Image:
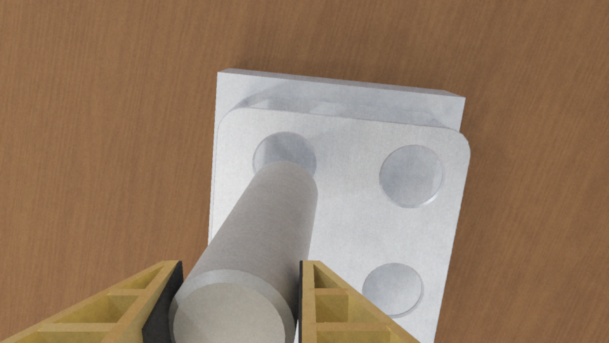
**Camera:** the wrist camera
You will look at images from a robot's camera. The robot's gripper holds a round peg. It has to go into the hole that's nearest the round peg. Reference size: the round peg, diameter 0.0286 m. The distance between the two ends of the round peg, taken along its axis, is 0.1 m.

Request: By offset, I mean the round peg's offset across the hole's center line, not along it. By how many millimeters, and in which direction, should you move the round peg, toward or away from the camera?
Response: 6 mm toward the camera
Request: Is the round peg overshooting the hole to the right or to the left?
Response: right
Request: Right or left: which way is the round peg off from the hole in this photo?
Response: It's off to the right.
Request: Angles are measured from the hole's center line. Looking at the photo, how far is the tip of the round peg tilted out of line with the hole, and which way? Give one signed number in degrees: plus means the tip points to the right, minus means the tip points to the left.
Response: 4°
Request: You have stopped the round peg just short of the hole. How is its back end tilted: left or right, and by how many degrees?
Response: Left, 4°
